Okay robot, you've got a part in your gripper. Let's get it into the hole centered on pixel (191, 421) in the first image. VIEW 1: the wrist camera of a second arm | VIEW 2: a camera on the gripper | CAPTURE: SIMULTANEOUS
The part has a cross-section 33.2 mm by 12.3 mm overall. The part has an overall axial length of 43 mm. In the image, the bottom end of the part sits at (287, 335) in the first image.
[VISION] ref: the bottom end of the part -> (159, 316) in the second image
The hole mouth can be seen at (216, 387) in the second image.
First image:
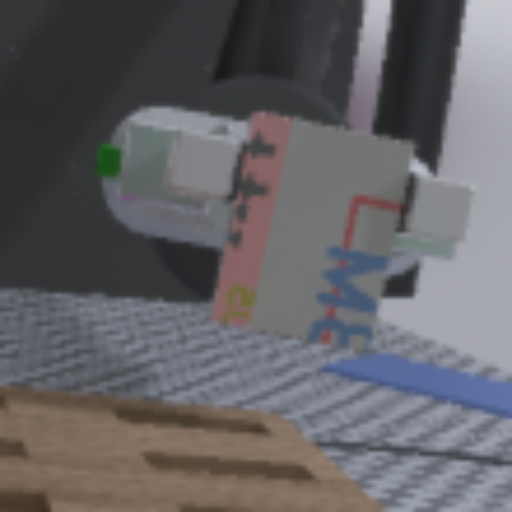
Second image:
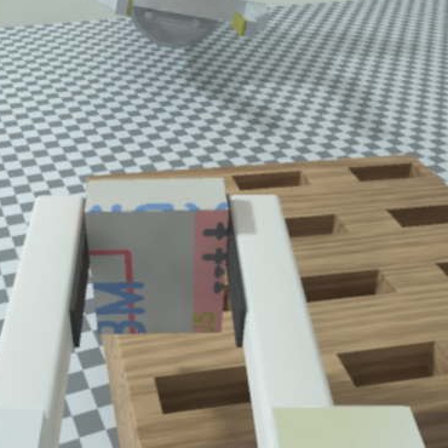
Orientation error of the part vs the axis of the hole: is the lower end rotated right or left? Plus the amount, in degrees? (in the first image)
left, 3 degrees
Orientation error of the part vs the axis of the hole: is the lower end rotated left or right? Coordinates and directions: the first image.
left
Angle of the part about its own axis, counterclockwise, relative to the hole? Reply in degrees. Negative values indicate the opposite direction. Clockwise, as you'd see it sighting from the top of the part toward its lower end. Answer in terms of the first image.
-11
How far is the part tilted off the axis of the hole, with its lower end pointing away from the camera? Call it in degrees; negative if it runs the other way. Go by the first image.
-6
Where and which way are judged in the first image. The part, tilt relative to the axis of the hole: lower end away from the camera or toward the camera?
toward
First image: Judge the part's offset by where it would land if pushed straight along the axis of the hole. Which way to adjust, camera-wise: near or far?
Far.
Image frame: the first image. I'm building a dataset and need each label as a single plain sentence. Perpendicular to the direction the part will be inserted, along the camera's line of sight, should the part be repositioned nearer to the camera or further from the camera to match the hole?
It should be repositioned further from the camera.
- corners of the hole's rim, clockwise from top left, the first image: (109, 406), (259, 420), (274, 435), (119, 421)
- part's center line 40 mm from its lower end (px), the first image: (328, 142)
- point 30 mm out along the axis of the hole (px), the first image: (211, 283)
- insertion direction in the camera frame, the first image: [-0.14, 0.94, 0.30]
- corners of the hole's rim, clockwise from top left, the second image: (153, 377), (264, 362), (280, 398), (162, 414)
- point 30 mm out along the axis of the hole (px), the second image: (225, 308)
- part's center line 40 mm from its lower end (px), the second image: (156, 203)
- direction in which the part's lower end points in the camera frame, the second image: [0.02, 0.82, 0.57]
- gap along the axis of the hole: 22 mm
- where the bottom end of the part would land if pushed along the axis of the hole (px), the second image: (156, 373)
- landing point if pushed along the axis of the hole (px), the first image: (270, 436)
